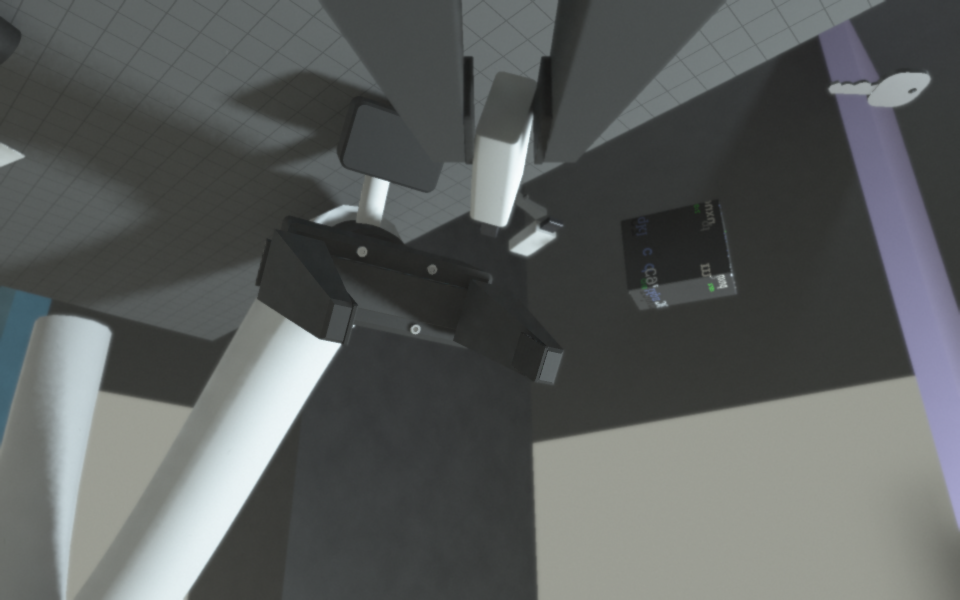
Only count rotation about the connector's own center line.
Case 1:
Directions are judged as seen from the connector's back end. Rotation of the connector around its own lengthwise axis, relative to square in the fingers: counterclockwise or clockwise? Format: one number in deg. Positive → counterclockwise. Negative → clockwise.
-16.5

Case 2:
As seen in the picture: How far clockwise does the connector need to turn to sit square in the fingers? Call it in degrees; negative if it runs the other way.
-16.5

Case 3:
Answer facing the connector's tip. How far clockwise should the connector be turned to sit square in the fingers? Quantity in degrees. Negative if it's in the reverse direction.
16.5
